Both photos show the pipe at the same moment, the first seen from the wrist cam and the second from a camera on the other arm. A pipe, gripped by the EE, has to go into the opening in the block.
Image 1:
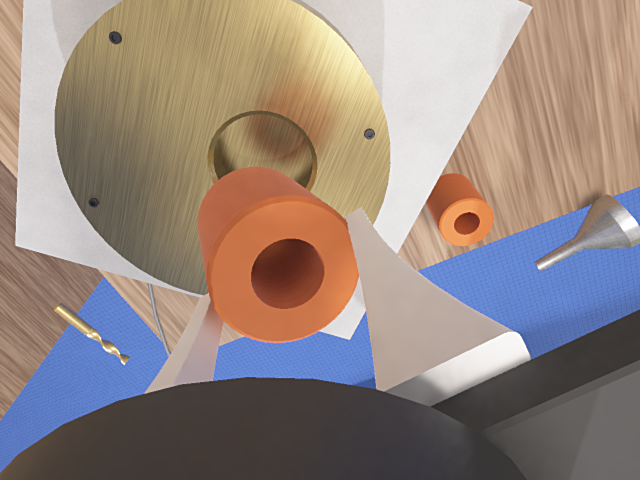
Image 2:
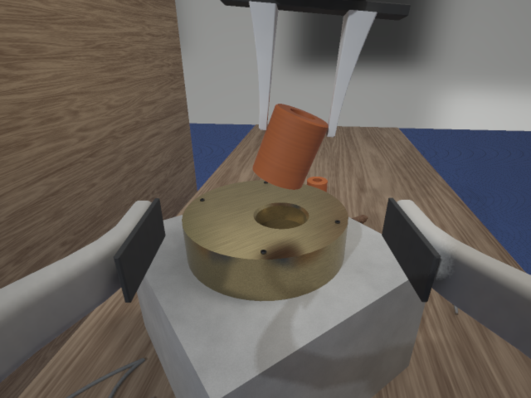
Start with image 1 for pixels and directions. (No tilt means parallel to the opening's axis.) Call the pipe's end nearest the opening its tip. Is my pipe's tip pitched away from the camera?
Yes.

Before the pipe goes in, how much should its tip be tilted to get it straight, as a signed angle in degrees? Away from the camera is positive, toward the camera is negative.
-17°

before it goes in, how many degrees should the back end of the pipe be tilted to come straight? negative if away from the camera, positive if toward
-17°

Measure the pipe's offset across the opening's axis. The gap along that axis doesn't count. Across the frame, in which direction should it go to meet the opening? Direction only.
left

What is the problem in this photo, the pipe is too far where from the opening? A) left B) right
B

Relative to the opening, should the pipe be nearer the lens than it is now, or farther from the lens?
Nearer

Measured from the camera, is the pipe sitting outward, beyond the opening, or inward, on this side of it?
Outward

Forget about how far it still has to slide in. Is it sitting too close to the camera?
No

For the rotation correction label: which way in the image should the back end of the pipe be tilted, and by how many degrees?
Left, 12°

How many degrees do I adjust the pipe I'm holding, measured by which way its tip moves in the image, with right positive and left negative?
12°
